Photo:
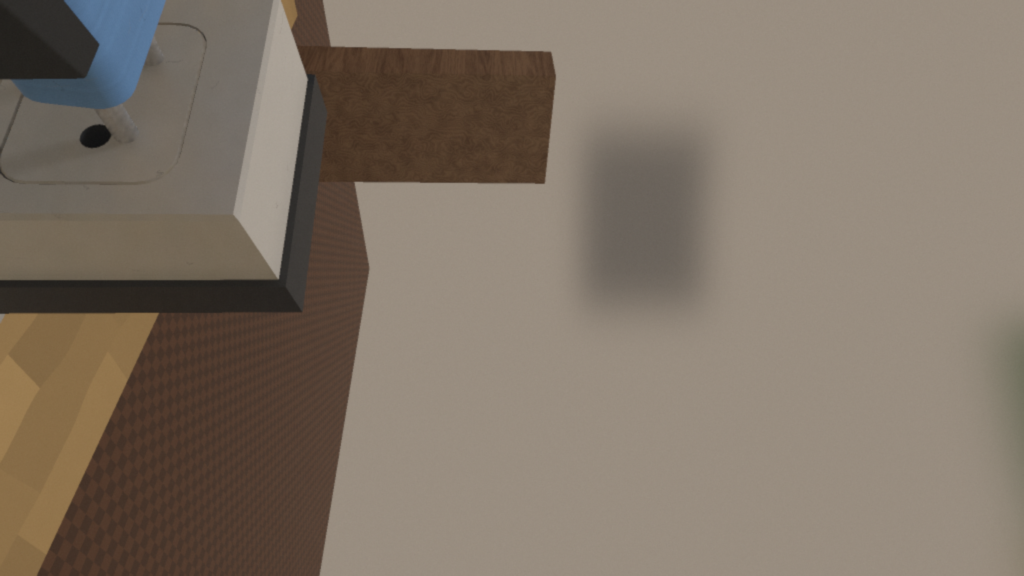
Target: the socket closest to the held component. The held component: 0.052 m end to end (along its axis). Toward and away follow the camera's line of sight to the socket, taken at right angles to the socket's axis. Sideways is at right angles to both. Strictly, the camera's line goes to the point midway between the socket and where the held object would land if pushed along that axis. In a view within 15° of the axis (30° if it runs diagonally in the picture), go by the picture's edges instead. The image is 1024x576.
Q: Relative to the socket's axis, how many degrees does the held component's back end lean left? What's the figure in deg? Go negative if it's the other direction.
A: -4

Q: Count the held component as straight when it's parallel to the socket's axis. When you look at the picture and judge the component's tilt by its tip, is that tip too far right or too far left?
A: The tip is too far left.

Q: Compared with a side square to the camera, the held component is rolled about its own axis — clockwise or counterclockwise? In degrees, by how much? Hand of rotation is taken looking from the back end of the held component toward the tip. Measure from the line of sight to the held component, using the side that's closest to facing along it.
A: clockwise, 36°

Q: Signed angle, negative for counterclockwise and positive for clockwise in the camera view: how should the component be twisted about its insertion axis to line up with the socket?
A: -3°

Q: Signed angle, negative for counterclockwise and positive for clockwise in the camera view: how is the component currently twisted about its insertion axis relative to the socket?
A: 3°

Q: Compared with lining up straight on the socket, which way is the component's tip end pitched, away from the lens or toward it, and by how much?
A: Away from the lens, 4°

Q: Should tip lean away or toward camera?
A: toward

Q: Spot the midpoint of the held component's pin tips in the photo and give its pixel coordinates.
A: (140, 96)

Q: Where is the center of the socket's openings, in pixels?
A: (107, 97)

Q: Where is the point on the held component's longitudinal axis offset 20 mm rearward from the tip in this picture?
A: (93, 15)

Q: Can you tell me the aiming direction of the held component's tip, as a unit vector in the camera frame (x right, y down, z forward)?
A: [-0.15, 0.40, 0.90]

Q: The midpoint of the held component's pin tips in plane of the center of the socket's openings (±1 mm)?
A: yes

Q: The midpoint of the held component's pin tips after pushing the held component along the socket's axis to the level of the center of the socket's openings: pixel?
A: (141, 98)
